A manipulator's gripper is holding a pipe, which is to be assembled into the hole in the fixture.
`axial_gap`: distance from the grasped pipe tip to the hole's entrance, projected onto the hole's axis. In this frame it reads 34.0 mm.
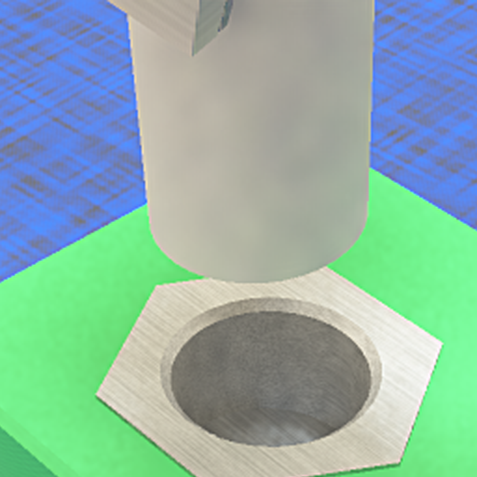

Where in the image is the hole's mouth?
[270, 368]

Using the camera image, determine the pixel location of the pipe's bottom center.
[257, 211]

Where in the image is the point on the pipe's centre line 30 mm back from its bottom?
[252, 55]

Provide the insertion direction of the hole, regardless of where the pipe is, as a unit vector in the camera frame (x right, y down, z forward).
[0.05, 0.65, 0.76]

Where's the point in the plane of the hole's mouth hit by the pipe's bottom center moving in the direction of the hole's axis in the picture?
[254, 362]

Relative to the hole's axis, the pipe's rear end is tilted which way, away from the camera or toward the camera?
toward

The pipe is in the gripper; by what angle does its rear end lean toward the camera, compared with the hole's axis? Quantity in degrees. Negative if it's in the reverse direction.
2

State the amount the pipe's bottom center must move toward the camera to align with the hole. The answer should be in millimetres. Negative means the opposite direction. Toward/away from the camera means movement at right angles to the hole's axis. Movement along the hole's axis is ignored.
2

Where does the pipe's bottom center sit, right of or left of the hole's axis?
left

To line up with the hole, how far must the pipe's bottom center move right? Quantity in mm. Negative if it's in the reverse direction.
3
